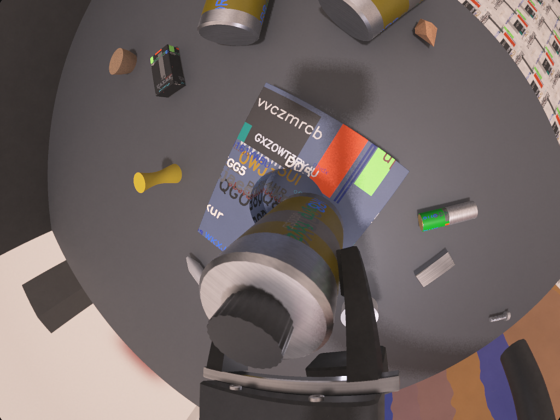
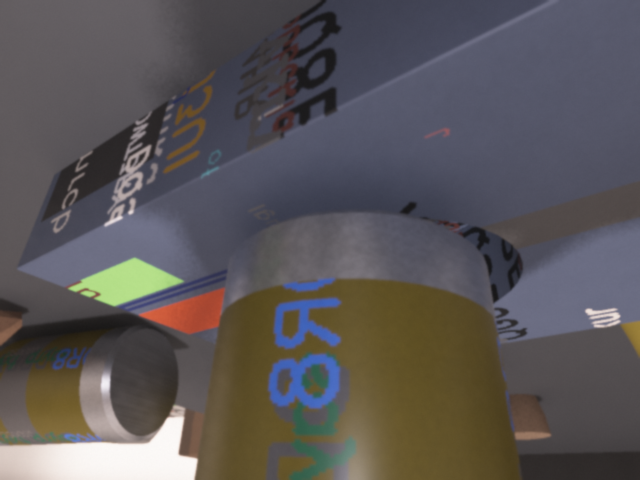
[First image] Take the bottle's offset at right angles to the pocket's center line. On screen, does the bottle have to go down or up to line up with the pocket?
Up

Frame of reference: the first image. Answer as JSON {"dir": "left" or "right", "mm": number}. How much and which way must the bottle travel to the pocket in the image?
{"dir": "left", "mm": 16.6}

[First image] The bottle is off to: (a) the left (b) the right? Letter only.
b
